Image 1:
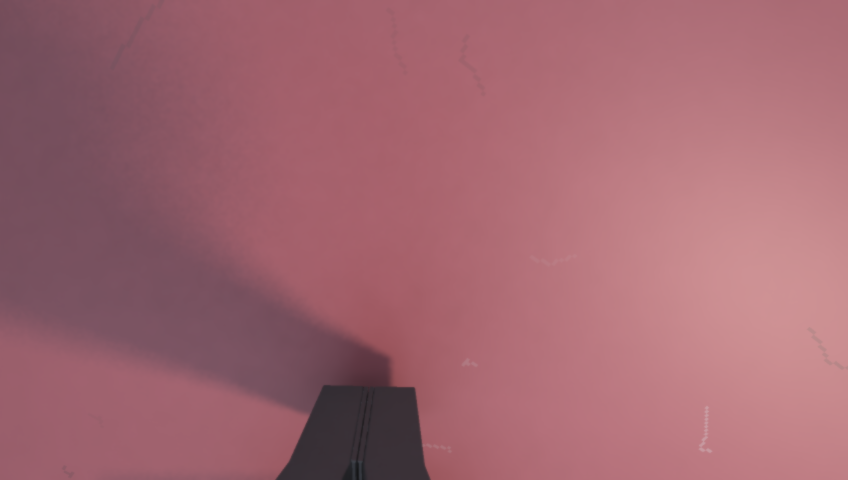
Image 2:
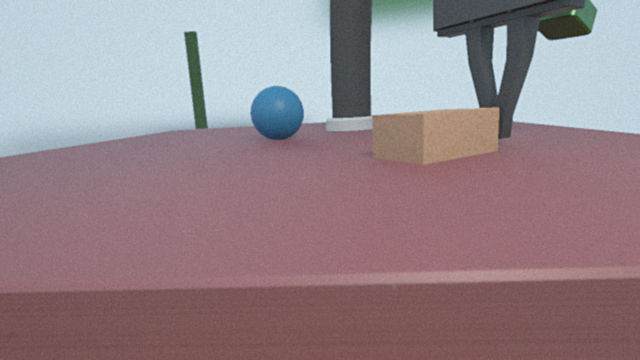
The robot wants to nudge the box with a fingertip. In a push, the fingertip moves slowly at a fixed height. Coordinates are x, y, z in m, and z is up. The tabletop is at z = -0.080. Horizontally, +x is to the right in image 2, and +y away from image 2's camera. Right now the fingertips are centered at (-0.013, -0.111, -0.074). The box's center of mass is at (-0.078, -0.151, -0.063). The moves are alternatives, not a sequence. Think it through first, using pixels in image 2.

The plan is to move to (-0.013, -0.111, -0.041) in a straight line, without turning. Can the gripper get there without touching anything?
Path of the gripper's tip: (496, 137) to (497, 99)
Height above the table: 0.006 m to 0.039 m
Nothing is in the way.
Answer: Yes.

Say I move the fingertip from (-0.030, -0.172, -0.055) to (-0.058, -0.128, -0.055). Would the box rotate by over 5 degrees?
Center of mass: (435, 133)
Path: (512, 118) to (451, 119)
Looking along the push, its line passes 0.029 m right of the center of mass.
Pushing on the right turns it counterclockwise.
Answer: Yes.

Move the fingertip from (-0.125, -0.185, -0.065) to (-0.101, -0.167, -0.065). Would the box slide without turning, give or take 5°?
Center of mass: (435, 133)
Path: (382, 143) to (410, 139)
The line of the push goes through the center of mass.
That leaves almost no lever to turn it.
Answer: Yes

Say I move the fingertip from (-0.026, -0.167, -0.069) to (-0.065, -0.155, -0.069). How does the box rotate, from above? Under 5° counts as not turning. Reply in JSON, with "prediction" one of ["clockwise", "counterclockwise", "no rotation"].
Center of mass: (435, 133)
Path: (513, 137) to (453, 139)
The line of the push goes through the center of mass.
The fingertip meets that side 41° from head-on, so it slides along it, and the force ends up right of the center of mass.
That turns it counterclockwise.
Answer: {"prediction": "counterclockwise"}

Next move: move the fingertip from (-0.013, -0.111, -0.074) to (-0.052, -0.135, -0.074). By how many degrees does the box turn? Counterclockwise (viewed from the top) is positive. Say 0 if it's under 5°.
Center of mass: (435, 133)
Path: (496, 137) to (461, 142)
The line of the push goes through the center of mass.
That leaves almost no lever to turn it.
Answer: 0

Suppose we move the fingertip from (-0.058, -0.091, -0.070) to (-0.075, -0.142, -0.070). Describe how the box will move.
Center of mass: (435, 133)
Path: (437, 134) to (436, 140)
Looking along the push, its line passes 0.001 m left of the center of mass.
The fingertip meets that side 50° from head-on, so it slides along it, and the force ends up left of the center of mass.
That turns it clockwise.
Answer: It slides, and turns clockwise by about 20° (seen from above).
